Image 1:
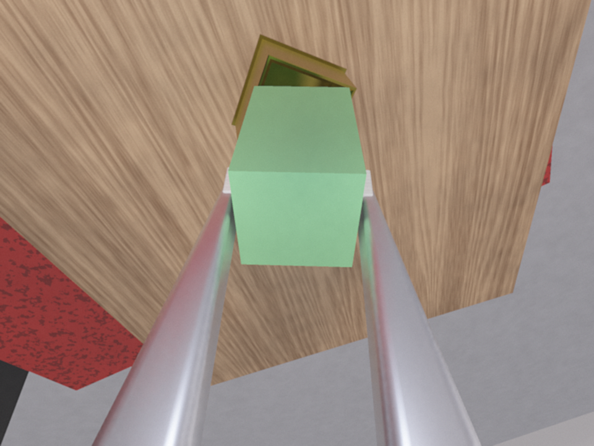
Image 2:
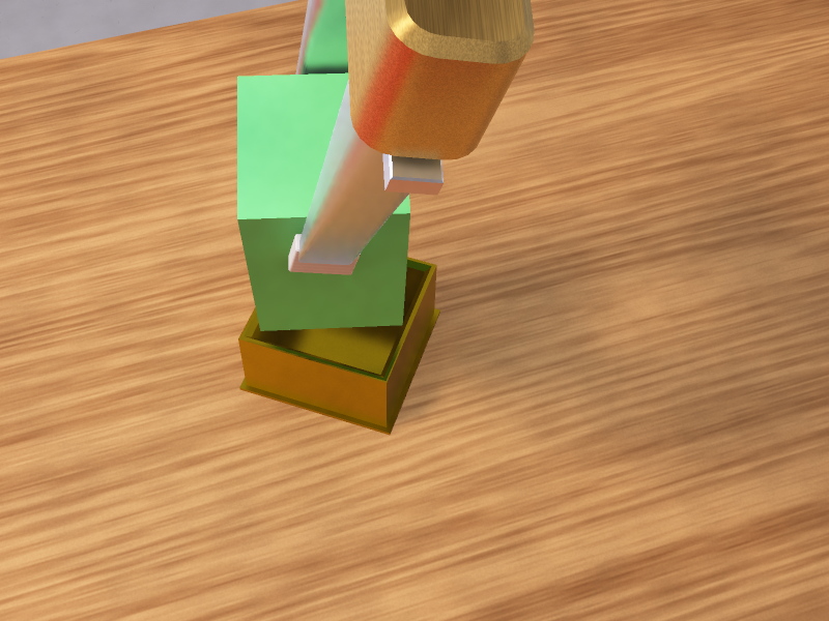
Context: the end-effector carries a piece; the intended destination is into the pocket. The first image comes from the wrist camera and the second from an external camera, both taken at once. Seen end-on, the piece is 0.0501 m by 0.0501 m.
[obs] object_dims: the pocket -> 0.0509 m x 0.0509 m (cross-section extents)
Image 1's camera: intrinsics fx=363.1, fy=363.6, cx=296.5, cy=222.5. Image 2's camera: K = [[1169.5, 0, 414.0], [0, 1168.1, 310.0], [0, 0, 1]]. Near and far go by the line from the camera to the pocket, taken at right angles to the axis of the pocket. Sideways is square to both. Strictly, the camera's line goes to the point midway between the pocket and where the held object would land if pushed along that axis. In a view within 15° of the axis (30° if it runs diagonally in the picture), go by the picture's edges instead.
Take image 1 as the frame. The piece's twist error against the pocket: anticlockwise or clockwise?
The twist error is anticlockwise.

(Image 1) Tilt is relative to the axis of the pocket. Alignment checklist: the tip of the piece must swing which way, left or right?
left

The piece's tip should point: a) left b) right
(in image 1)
a

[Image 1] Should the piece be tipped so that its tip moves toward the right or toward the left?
Its tip should move toward the left.

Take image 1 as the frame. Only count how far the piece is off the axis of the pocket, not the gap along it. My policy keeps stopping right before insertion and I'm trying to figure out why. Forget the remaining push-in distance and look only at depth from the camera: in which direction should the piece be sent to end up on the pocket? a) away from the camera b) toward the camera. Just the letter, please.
a

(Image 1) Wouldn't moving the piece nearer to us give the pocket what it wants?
No
